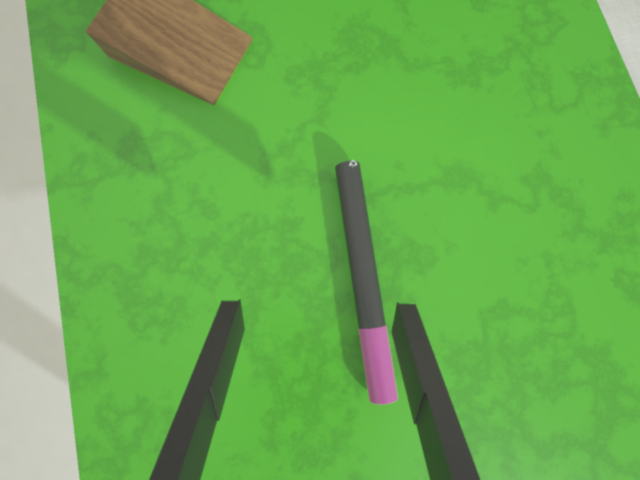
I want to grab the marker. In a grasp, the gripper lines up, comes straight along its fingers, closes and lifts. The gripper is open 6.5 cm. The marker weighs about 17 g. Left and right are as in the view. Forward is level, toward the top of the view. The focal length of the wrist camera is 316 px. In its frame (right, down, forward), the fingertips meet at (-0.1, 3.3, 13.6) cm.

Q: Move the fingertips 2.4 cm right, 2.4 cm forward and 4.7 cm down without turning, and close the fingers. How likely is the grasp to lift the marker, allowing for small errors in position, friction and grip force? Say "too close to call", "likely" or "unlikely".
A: likely

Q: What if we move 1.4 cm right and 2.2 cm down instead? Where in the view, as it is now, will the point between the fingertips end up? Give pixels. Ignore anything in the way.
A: (345, 312)

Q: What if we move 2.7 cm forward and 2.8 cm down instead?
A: (318, 258)

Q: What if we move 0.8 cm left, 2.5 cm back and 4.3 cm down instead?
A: (303, 356)

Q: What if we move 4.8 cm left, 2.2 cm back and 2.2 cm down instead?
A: (219, 357)
